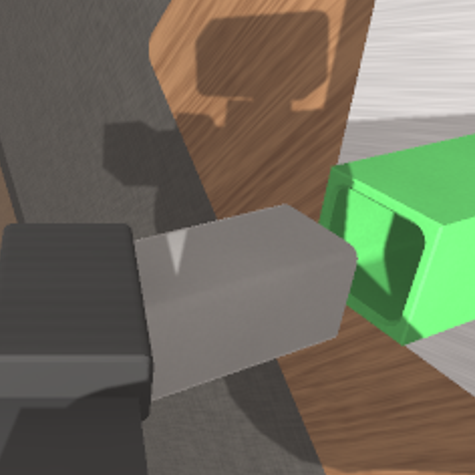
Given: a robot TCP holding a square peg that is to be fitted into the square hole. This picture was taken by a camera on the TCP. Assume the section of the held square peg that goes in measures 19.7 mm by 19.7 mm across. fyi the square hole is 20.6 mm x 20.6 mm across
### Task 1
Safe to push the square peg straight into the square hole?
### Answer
Yes. It's lined up and straight, so guide it straight in.

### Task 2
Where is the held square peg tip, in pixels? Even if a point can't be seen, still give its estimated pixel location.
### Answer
[311, 268]

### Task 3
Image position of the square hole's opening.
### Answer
[364, 254]

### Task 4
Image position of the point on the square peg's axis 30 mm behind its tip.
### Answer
[172, 309]

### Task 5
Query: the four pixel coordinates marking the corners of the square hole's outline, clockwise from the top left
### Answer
[336, 183], [425, 232], [393, 328], [315, 272]

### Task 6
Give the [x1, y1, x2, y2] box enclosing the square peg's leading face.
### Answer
[272, 206, 359, 334]

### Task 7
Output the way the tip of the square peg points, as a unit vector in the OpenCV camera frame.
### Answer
[0.91, -0.22, 0.36]

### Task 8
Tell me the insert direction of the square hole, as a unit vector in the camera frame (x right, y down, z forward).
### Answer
[0.91, -0.22, 0.35]

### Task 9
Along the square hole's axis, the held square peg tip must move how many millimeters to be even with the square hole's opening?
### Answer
12.5 mm

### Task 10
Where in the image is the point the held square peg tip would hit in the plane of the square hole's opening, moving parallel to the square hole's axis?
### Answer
[363, 253]

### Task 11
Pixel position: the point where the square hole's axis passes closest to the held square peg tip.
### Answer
[313, 269]

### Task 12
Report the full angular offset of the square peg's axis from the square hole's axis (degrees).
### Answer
0°
